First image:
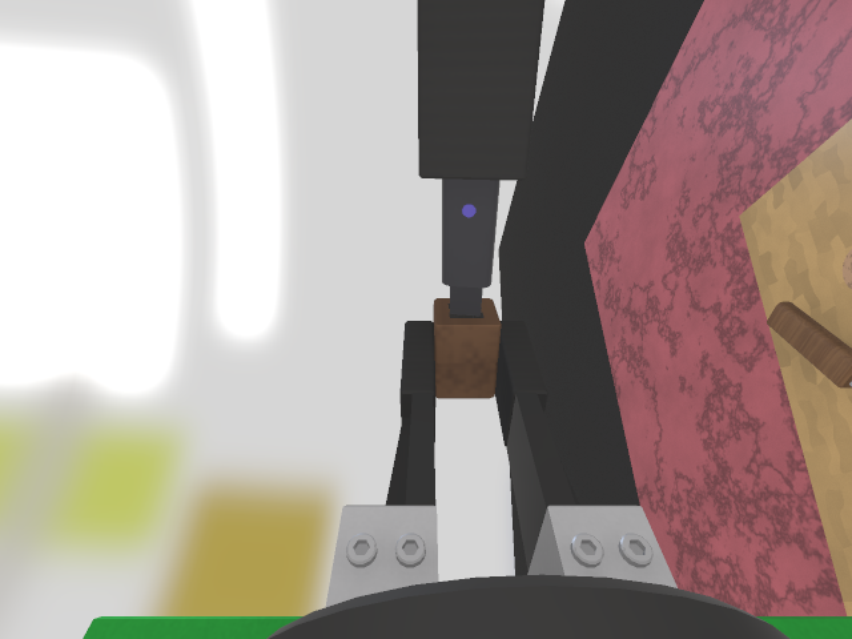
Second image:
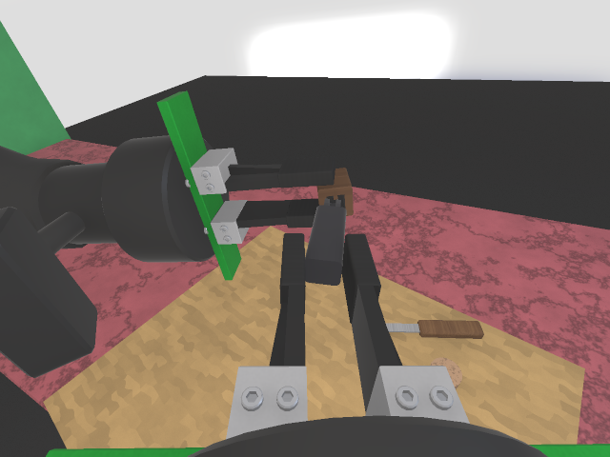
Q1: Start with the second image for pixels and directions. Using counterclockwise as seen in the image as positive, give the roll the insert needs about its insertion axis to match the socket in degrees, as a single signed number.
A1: 8.6
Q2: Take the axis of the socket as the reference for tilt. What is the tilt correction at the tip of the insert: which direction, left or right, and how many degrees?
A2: Left, 9.4°
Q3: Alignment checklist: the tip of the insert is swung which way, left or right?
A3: right
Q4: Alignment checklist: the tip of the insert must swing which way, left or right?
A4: left
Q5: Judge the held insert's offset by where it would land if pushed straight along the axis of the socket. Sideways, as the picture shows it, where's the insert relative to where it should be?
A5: Too far left
